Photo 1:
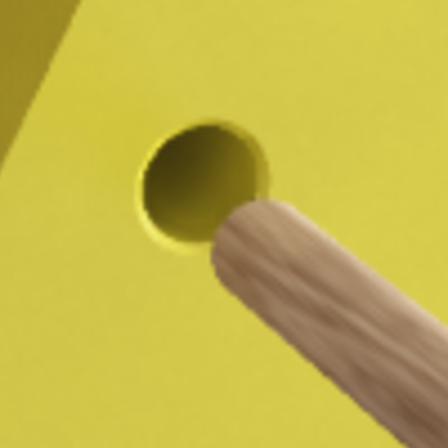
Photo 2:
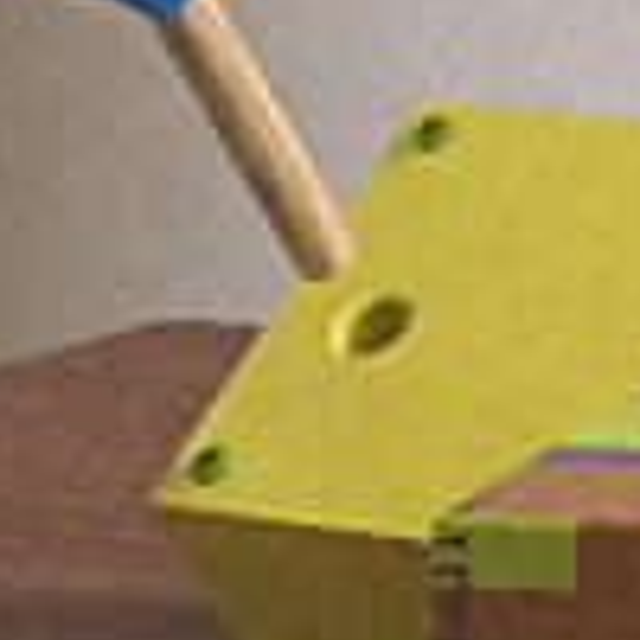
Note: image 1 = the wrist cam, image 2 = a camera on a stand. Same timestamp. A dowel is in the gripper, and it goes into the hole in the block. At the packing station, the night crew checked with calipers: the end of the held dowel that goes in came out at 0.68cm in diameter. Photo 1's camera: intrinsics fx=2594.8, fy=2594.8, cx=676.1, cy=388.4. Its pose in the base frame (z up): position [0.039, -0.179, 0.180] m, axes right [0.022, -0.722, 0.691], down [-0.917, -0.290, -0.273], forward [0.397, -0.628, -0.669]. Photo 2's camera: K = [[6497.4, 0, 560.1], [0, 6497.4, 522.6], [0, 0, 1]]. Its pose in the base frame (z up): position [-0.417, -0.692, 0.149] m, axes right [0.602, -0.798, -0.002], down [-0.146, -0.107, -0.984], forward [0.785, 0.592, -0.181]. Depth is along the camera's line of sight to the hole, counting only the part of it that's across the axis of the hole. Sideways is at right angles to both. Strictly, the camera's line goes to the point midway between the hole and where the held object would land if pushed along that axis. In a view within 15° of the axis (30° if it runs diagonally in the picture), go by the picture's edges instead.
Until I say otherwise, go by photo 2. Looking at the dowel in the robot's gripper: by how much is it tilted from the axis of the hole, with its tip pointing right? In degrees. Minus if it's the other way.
0
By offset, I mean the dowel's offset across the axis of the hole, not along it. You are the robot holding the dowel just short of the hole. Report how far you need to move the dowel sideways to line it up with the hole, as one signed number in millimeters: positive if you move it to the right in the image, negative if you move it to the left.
+0.7 mm
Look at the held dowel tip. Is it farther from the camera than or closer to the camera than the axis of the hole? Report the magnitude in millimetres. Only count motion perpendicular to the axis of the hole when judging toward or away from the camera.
0.3 mm closer
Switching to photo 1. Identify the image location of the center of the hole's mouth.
(203, 187)
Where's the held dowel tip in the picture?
(260, 249)
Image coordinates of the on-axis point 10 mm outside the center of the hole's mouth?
(262, 235)
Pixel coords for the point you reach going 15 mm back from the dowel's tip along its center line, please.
(360, 331)
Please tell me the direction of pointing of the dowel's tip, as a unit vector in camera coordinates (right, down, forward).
[-0.52, -0.37, 0.77]
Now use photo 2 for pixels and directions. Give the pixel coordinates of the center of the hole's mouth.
(373, 323)
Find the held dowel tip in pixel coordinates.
(327, 257)
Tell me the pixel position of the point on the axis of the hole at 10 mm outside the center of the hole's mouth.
(335, 258)
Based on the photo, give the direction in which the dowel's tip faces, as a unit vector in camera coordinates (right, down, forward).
[0.38, 0.67, 0.64]
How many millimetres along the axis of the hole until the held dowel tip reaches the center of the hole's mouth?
10.9 mm
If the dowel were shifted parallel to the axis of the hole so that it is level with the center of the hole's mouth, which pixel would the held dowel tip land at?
(368, 328)
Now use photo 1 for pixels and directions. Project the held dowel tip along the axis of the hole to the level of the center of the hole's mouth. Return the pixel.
(196, 196)
